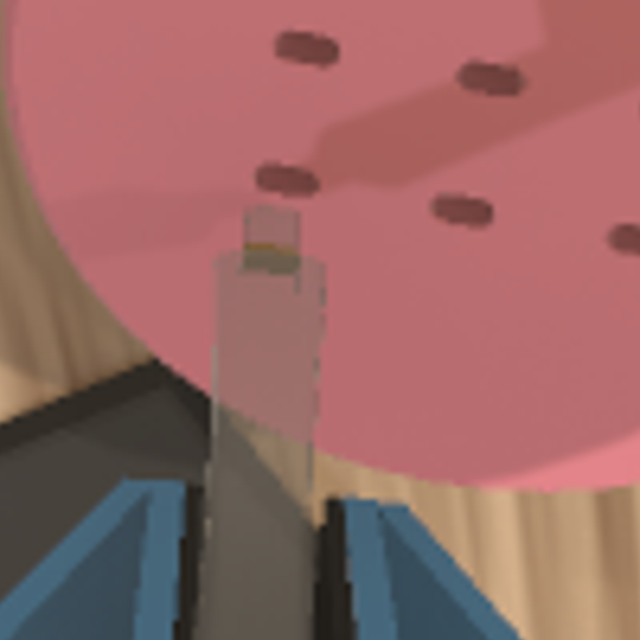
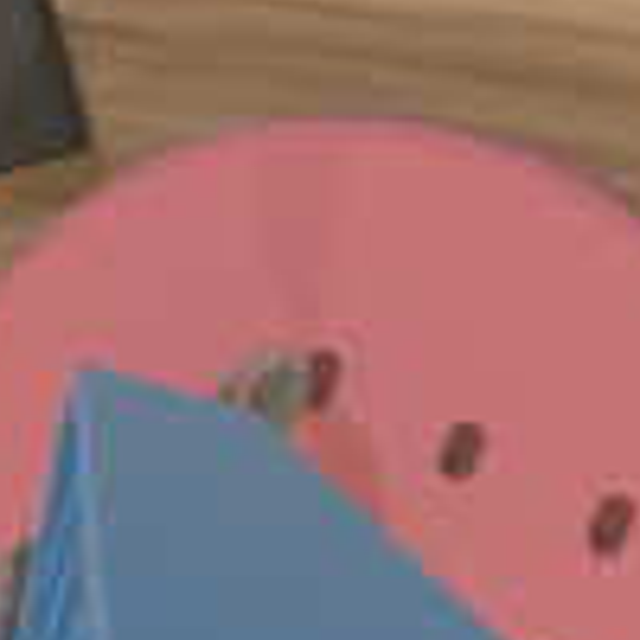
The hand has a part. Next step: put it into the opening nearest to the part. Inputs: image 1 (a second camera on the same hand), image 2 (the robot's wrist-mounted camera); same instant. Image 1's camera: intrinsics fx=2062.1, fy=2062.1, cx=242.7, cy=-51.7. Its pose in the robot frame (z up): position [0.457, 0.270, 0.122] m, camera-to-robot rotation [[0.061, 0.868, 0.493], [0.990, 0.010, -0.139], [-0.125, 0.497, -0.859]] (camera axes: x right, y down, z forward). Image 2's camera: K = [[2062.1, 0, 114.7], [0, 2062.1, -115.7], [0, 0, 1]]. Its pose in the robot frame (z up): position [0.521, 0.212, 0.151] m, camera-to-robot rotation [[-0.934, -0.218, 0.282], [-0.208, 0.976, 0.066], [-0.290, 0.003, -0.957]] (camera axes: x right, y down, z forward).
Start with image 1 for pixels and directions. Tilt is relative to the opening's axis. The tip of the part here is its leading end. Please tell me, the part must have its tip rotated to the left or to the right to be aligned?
To the right.

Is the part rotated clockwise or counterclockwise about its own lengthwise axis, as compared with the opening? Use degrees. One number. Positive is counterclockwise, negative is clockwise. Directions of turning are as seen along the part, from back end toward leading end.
2

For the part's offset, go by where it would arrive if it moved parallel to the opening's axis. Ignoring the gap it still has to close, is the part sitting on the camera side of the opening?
No

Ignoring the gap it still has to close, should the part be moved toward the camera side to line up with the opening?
Yes

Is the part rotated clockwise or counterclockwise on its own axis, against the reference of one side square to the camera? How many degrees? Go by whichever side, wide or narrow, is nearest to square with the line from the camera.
Unclear from this view: probably between 23 degrees clockwise and 10 degrees counterclockwise. I'd look again from closer, or from another side.

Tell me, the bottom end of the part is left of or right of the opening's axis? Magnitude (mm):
Left, 0.4 mm

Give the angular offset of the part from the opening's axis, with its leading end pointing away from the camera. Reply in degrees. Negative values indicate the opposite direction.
-4

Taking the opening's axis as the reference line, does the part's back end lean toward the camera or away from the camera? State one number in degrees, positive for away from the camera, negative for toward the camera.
4
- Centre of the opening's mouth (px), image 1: (285, 181)
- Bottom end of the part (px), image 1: (273, 216)
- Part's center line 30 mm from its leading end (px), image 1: (255, 578)
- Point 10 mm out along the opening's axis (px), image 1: (269, 273)
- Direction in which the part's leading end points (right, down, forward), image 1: [0.04, -0.58, 0.82]
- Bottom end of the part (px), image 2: (296, 374)
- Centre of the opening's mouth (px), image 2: (318, 380)
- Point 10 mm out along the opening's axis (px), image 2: (288, 416)
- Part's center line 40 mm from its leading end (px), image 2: (58, 585)
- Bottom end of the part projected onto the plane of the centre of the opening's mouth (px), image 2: (303, 366)
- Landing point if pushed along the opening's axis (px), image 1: (276, 195)
